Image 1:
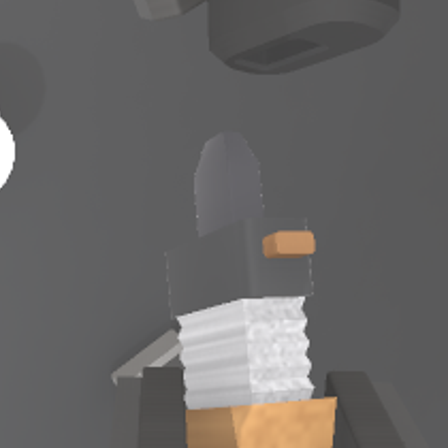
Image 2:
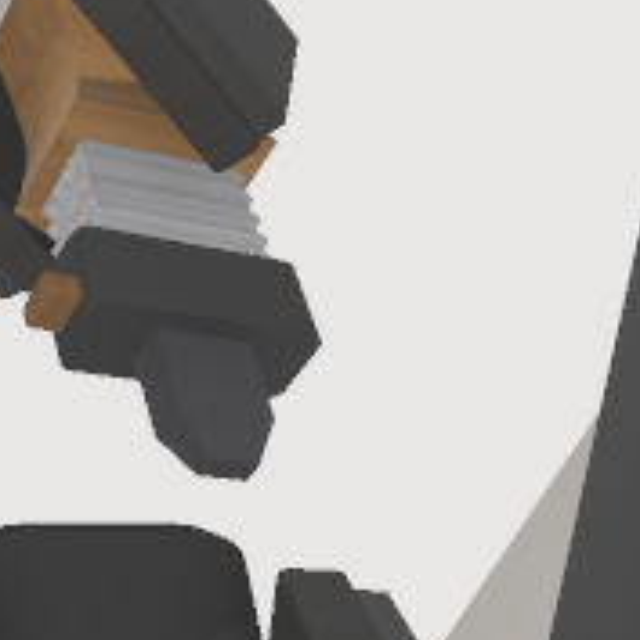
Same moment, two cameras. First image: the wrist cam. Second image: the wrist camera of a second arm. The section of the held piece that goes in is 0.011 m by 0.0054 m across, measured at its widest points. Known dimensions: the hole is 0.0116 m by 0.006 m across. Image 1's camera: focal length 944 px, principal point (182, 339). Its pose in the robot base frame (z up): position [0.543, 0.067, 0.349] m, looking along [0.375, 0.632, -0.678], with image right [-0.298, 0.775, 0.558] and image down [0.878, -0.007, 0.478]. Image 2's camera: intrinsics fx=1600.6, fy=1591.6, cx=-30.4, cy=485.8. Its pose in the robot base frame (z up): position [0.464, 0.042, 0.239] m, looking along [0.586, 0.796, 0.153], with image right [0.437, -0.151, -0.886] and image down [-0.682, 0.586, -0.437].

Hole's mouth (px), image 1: (280, 55)
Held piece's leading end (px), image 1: (222, 137)
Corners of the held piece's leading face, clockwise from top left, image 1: (205, 142), (223, 131), (239, 132), (221, 143)
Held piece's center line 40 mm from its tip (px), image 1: (246, 402)
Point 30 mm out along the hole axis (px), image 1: (287, 265)
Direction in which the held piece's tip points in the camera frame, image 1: [-0.09, -0.99, 0.07]
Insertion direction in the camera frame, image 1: [-0.03, -1.00, 0.03]
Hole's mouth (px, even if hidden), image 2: (124, 557)
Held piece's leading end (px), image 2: (228, 469)
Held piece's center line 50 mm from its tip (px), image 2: (123, 127)
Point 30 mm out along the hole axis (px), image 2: (86, 318)
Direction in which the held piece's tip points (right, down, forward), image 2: [0.15, 0.80, -0.58]
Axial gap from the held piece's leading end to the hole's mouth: 9.6 mm
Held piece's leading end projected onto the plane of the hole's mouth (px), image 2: (245, 551)
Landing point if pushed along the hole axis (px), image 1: (220, 74)
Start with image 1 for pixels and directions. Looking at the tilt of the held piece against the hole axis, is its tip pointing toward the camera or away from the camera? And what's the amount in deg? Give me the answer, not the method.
Away, 2.3°
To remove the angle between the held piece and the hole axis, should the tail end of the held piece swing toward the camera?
No
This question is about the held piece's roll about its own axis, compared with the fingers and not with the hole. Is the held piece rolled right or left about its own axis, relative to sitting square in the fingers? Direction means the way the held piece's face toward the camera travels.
Right
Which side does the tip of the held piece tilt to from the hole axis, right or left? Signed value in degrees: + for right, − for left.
-3.4
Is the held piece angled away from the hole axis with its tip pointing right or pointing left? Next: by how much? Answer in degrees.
Left, 3.4°
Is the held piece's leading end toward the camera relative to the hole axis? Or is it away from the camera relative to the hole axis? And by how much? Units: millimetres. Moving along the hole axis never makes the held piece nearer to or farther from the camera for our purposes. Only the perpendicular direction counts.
Away, 7.2 mm
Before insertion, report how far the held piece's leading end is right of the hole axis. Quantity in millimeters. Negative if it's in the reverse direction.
-8.9
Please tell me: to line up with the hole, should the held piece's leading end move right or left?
Right
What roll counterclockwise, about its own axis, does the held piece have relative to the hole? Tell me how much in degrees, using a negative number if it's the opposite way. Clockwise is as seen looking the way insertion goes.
14.6
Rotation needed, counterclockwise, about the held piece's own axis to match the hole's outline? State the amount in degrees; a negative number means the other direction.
-14.6
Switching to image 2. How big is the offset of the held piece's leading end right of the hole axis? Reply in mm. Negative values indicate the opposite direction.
11.1
